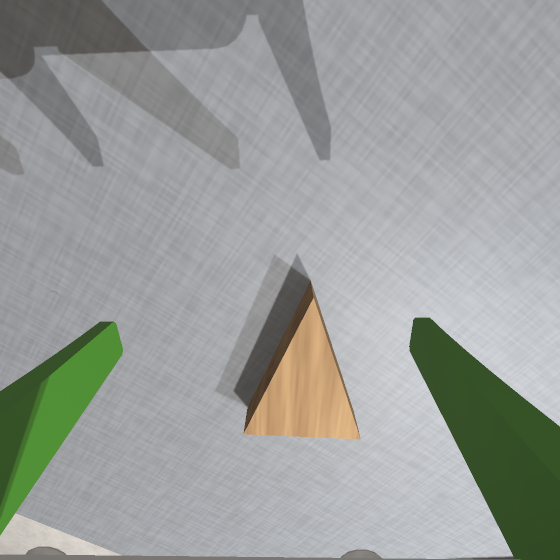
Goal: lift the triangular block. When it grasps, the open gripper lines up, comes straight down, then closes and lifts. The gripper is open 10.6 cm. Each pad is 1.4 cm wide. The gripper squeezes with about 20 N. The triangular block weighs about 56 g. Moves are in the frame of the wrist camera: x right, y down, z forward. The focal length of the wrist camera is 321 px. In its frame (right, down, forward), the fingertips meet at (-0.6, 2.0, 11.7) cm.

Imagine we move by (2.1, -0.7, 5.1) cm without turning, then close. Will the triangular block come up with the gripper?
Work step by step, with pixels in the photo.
Open fingertips: (207, 305) and (410, 302)
Their height above the table: 2.8 cm
Way in: clear.
Between the pads: nothing. They close 0.5 cm short of it.
Answer: No.
